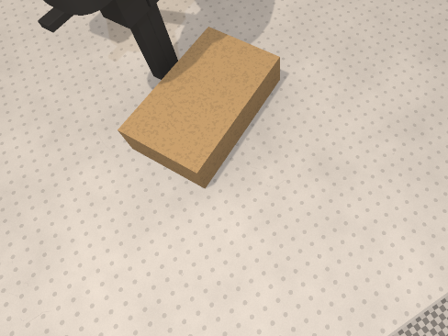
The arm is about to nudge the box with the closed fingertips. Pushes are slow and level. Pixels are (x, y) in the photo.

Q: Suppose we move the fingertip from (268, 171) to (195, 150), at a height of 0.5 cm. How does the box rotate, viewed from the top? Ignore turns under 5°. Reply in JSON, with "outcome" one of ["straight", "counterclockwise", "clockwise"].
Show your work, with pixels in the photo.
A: In the photo, it goes mostly left.
The center of mass is at (206, 102). Projected to the push's height, it's at (209, 109).
The push's line passes below the center of mass.
Pushing left, below the center of mass, turns it clockwise.
Answer: {"outcome": "clockwise"}
